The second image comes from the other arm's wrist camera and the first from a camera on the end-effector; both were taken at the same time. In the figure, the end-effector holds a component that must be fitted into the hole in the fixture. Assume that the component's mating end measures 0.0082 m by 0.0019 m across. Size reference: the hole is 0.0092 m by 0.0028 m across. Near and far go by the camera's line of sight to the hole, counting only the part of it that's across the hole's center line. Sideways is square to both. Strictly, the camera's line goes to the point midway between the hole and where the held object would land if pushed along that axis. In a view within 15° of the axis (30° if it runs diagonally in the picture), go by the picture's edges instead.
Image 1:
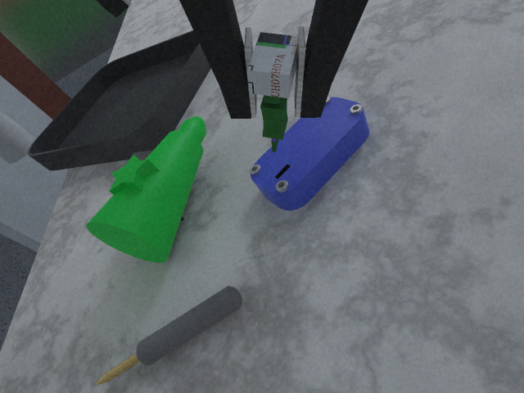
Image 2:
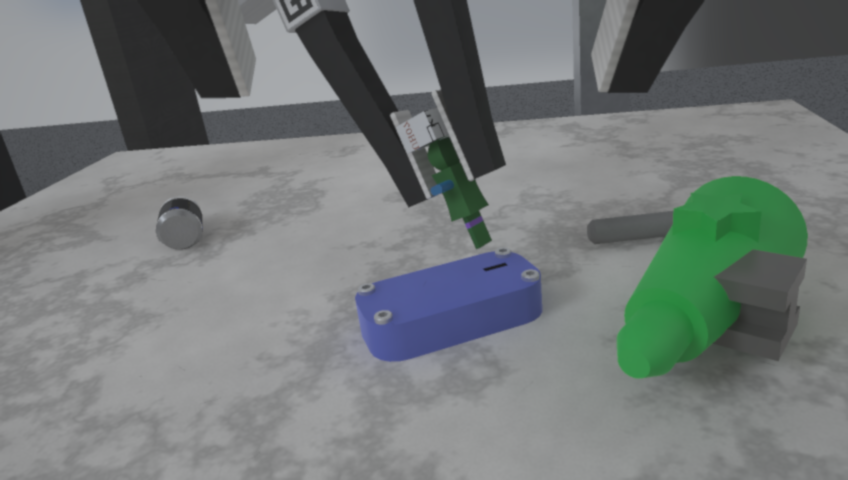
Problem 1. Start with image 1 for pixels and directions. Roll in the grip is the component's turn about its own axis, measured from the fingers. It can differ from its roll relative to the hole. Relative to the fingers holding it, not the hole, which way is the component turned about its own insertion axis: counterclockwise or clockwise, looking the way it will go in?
Clockwise
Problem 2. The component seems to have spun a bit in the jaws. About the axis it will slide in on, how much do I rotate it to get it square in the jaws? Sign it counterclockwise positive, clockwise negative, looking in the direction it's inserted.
12°
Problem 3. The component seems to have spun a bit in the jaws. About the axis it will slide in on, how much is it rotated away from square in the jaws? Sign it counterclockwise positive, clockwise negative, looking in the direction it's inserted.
-12°
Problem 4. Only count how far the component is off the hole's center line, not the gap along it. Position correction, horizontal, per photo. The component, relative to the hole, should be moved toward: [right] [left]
Left
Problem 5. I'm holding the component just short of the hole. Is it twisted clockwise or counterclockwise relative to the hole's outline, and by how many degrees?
Counterclockwise, 35 degrees.
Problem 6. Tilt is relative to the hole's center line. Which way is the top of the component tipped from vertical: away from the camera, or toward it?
toward
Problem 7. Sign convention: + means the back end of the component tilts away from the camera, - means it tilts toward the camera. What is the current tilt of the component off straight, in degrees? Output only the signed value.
-19
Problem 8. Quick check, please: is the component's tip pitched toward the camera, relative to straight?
No
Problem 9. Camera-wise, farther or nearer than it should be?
Farther
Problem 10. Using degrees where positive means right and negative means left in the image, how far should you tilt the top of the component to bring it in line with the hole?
-18°
